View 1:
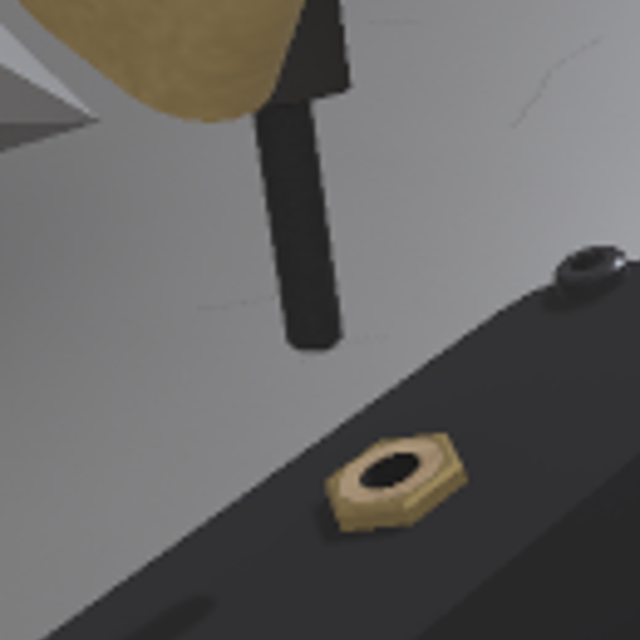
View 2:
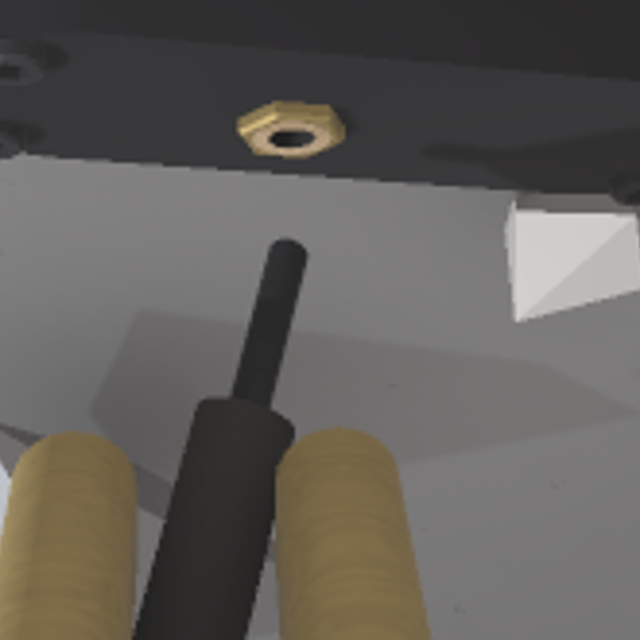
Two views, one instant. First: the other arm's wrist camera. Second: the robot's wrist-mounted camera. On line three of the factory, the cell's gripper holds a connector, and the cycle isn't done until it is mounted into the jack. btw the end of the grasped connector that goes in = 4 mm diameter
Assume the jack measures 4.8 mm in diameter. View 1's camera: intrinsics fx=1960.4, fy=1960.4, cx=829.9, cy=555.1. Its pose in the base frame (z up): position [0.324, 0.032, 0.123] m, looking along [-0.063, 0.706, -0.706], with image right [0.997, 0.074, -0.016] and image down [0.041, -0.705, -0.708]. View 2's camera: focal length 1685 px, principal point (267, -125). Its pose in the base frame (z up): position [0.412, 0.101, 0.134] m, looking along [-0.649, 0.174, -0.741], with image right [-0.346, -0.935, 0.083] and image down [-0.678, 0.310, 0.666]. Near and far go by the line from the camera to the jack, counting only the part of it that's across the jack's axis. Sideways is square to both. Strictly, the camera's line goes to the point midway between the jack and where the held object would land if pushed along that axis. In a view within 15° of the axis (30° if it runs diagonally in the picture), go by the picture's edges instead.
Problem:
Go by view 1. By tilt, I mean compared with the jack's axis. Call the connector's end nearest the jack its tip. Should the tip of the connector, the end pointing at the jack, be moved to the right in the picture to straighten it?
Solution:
Yes
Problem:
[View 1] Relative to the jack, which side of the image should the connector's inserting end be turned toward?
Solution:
Right
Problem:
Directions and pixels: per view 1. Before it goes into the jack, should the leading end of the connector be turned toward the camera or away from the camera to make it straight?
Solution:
away
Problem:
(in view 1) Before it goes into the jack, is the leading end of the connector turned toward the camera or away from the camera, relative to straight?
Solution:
toward
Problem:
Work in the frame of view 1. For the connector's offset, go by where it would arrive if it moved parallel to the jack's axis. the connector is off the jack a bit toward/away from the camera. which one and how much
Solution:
away, 2.0 mm
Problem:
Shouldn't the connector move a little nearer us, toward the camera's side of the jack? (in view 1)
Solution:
Yes
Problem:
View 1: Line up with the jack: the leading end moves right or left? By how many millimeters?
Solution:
right, 1.3 mm
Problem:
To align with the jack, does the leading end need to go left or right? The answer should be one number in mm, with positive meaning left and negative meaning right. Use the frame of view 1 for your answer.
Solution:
-1.3
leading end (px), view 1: (316, 346)
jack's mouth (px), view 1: (390, 471)
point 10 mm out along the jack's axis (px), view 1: (340, 355)
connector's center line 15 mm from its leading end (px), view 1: (286, 135)
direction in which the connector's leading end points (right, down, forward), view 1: [0.03, 0.91, 0.41]
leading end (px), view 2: (290, 245)
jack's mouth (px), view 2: (291, 138)
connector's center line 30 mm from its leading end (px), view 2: (212, 549)
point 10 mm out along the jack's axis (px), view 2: (294, 233)
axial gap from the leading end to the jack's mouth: 10.4 mm
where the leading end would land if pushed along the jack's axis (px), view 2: (287, 147)
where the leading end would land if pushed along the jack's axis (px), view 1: (369, 466)
